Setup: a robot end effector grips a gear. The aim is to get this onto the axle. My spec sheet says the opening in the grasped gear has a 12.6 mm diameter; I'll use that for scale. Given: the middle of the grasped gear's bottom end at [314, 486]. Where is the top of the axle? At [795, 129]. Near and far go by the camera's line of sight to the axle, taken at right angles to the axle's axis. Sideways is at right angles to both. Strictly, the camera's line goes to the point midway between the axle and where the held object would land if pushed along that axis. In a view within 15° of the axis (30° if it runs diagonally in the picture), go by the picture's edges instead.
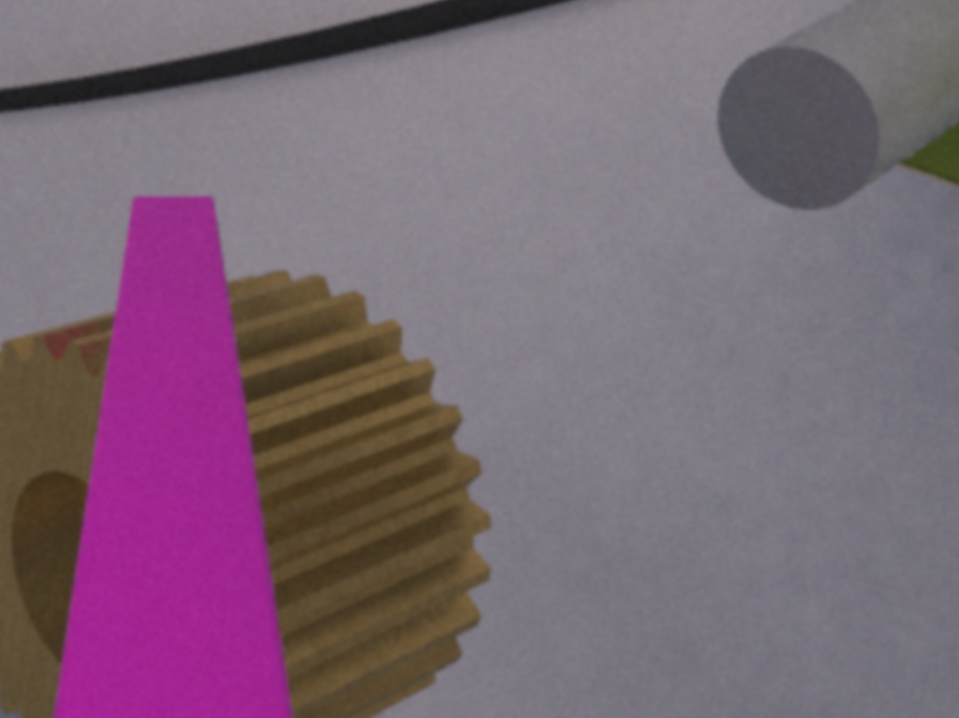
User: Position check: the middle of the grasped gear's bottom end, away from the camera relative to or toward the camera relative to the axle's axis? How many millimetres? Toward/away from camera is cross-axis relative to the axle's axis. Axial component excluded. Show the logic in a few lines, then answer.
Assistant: Leading end at [314, 486], axle at [795, 129]
Gap along the axis ≈ 35.7 mm
Pushed straight on, it lands at [622, 287]
Its miss has a component of 231.8 px away from the camera
Scale that way ≈ 11.55 px/mm
Offset = 231.8 / 11.55 = 20.1 mm
=> away, 20.1 mm
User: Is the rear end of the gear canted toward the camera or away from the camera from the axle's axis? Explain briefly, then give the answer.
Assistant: If it were straight, the gear would be seen about 52° from end-on
It's seen about 48° from end-on
Its rear end leans 52 - 48 = 4° toward the camera, so its leading end points away from the camera
=> toward
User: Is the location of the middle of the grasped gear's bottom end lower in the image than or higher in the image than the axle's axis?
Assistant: lower
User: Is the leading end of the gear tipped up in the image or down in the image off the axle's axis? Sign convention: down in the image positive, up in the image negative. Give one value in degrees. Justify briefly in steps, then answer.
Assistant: Leading end at [314, 486]
10 mm back along its center line: [199, 531]
If it were straight, that would be at [204, 557]
The difference has a component of 25.0 px up in the image
At about 16.83 px/mm, that's 25.0 / 16.83 = 1.5 mm
Its rear end leans asin(1.5 / 10) = 9° that way, so its leading end points down in the image
=> +9
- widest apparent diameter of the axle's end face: 172 px
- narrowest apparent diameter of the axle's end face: 151 px
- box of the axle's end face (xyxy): [717, 46, 878, 209]
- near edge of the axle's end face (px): [861, 86]
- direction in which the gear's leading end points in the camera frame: [0.75, -0.18, 0.64]
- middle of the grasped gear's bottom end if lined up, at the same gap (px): [478, 323]
